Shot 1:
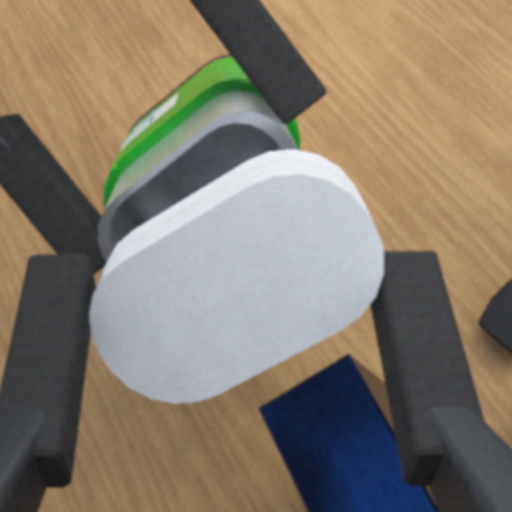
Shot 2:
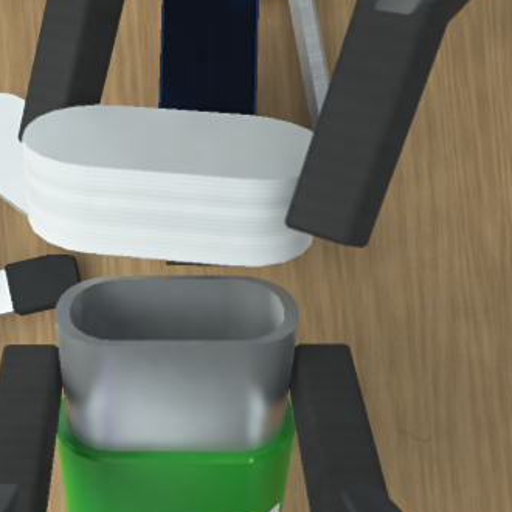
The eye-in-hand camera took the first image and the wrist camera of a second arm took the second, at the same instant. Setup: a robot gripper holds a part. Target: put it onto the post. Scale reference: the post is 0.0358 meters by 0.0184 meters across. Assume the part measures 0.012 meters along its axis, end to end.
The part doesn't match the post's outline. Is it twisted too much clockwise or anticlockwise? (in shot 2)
clockwise

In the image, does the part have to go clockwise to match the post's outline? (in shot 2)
No.

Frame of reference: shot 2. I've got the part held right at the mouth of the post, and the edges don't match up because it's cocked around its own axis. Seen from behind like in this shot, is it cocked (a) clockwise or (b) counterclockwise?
a

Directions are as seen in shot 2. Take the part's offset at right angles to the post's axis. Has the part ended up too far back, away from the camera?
Yes

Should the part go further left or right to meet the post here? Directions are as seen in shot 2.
right

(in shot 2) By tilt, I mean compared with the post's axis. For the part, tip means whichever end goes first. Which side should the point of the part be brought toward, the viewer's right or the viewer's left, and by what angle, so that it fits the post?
The viewer's right, 3°

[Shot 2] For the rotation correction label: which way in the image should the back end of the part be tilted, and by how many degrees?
Left, 3°

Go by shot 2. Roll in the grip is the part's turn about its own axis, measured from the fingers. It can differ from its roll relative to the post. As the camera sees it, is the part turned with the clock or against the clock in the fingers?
against

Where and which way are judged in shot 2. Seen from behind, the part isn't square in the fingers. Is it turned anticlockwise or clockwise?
anticlockwise
